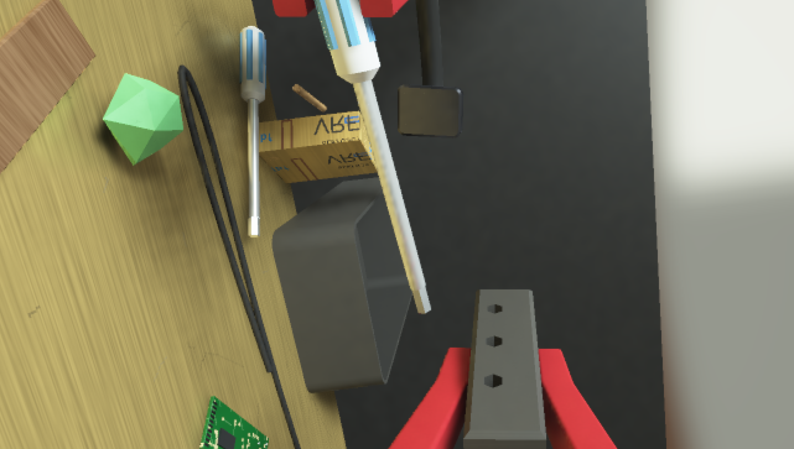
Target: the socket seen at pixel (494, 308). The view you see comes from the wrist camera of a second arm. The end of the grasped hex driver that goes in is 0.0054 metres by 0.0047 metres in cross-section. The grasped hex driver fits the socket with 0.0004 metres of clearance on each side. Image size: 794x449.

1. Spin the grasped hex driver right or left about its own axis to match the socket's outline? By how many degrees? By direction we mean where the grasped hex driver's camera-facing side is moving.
Hard to tell from this view: probably between 31 degrees left and 4 degrees right. A closer look or another angle would help.
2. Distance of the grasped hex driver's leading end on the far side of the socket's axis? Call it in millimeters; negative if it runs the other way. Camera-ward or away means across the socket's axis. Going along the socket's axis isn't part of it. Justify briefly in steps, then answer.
Tip at [424, 310], socket at [494, 308]
Gap along the axis ≈ 0.5 mm
Pushed straight in, it lands at [424, 311]
Its miss has a component of 0.0 px toward the camera
Scale that way ≈ 1.51 px/mm
Offset = 0.0 / 1.51 = 0.0 mm
Answer: 0.0
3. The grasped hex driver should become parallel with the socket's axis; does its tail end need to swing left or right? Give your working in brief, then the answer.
Tip at [424, 310]
50 mm back along its center line: [388, 178]
If it were straight, that would be at [415, 176]
The difference has a component of 27.7 px left
At about 3.19 px/mm, that's 27.7 / 3.19 = 8.7 mm
Its tail end leans asin(8.7 / 50) = 10° that way, so its tip points right
Answer: right
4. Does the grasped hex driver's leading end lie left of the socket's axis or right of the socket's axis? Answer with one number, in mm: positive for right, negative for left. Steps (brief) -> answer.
Tip at [424, 310], socket at [494, 308]
Gap along the axis ≈ 0.5 mm
Pushed straight in, it lands at [424, 311]
Its miss has a component of 70.3 px left
Scale that way ≈ 2.79 px/mm
Offset = 70.3 / 2.79 = 25.2 mm
Answer: -25.2
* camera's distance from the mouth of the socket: 19.8 cm
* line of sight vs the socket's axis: 57 degrees
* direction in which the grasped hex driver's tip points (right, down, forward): [0.17, 0.88, 0.44]
